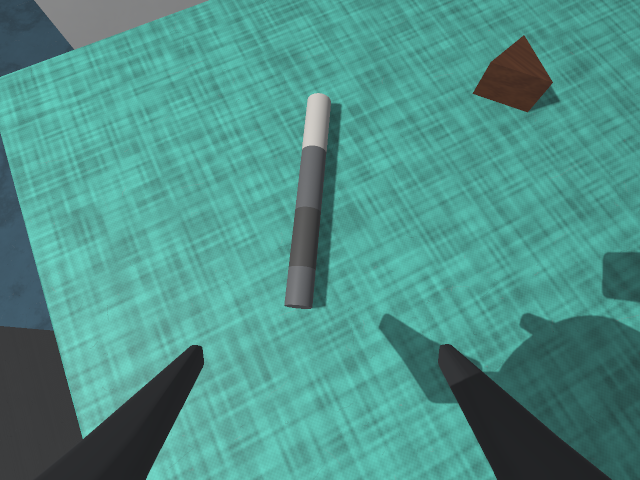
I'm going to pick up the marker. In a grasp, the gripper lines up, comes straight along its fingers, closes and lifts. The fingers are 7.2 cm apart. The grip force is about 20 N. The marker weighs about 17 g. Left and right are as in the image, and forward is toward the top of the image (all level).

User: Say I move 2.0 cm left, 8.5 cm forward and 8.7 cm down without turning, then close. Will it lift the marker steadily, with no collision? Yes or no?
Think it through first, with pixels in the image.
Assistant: Open fingertips: [229, 208] and [347, 207]
Their height above the table: 1.0 cm
Way in: clear.
The fingers overlap it by 1.0 cm from their tips.
Width at the pads: 1.6 cm
Once gripped, the pads press on it about 20° from head-on.
Weight: about 17 g
Center of mass: [309, 193]
The pads can hold that.
Answer: Yes
